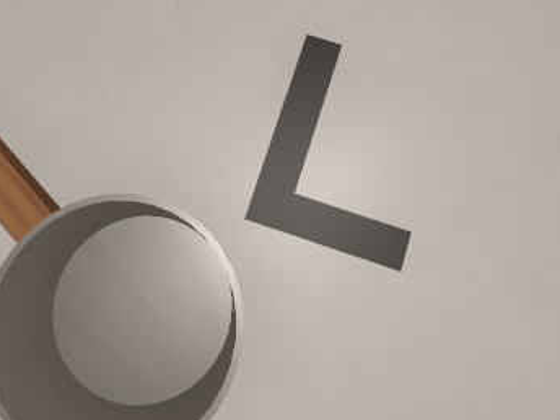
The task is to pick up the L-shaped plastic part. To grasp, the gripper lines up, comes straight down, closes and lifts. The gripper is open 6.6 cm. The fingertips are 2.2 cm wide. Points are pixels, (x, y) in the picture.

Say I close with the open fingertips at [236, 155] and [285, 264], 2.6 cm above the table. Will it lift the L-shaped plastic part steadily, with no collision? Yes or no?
No
